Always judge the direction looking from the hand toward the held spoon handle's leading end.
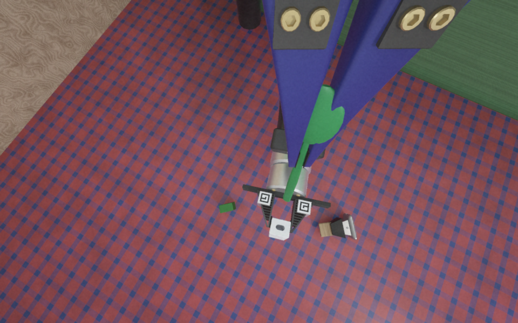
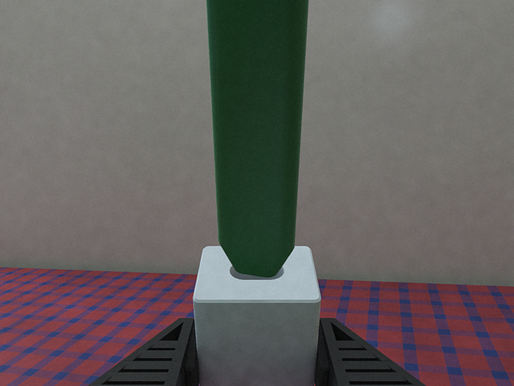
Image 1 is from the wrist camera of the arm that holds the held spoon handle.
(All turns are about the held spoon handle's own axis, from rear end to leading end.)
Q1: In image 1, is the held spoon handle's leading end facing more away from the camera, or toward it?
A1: away
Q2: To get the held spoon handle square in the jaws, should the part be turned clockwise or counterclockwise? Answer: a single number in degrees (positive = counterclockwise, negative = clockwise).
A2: 26
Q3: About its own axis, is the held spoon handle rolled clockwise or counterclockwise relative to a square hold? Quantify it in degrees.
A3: clockwise, 26 degrees
